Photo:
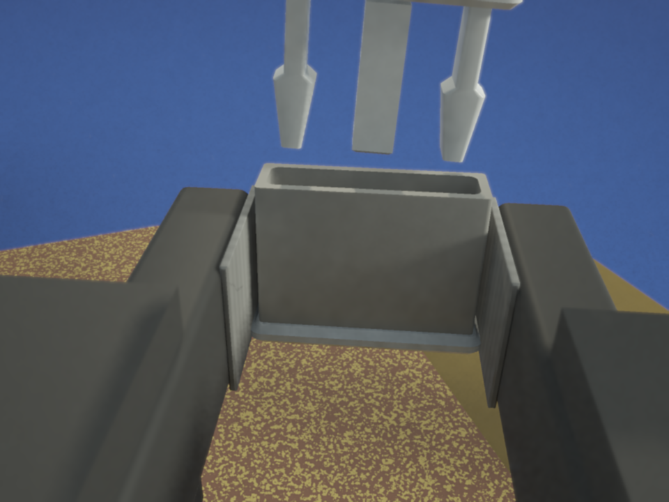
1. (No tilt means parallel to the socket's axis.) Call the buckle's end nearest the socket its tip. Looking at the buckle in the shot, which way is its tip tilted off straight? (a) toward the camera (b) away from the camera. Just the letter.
b

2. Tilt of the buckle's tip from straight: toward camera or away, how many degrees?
Away, 4°

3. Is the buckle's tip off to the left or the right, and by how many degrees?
The left, 3°

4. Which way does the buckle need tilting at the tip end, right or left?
Right

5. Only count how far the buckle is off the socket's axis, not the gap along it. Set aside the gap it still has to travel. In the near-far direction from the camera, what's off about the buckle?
It's too far from the camera.

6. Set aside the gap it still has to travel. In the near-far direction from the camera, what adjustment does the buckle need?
Move it nearer the camera.

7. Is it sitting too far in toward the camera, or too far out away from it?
Too far out away from it

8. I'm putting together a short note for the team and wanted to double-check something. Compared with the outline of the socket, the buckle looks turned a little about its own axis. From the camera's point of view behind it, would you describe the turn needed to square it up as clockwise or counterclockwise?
Clockwise

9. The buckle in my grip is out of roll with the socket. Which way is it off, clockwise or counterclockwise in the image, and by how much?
Counterclockwise, by 2°.
